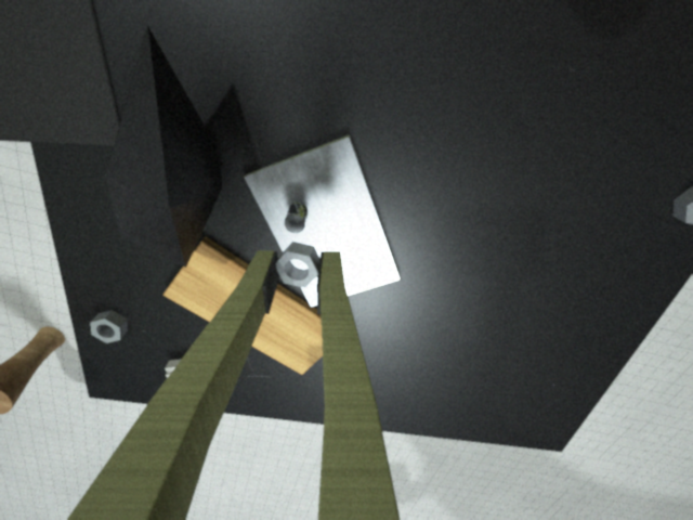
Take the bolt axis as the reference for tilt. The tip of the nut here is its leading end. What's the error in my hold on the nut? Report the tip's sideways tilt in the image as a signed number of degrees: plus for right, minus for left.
7°
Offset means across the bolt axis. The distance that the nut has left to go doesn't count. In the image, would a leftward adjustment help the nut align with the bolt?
Yes
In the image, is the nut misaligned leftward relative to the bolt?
No
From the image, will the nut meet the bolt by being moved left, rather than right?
Yes
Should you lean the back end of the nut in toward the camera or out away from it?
toward
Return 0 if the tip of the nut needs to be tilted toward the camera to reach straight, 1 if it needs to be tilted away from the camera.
1
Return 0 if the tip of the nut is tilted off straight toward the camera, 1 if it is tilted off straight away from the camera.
0
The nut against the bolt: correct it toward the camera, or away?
toward the camera
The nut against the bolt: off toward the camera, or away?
away
